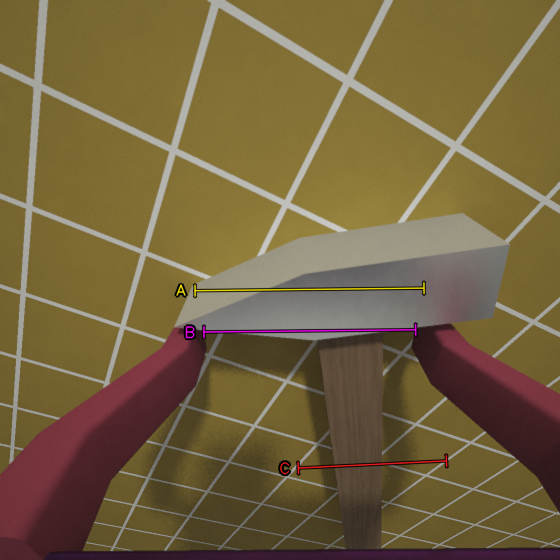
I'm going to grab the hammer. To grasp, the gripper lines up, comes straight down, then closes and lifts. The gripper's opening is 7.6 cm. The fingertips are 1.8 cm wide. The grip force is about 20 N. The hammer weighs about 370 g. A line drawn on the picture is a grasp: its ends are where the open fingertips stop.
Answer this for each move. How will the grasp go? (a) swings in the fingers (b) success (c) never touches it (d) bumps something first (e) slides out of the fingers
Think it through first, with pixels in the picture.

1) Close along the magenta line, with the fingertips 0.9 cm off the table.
Open fingertips: (203, 331) and (415, 329)
Way in: clear.
The fingers overlap it by 1.4 cm from their tips.
Width at the pads: 2.1 cm
Once gripped, the pads press on it head-on.
Weight: about 370 g
Center of mass: (354, 313), 0.9 cm horizontally from the middle of where it's gripped
The pads can hold that.
Answer: b
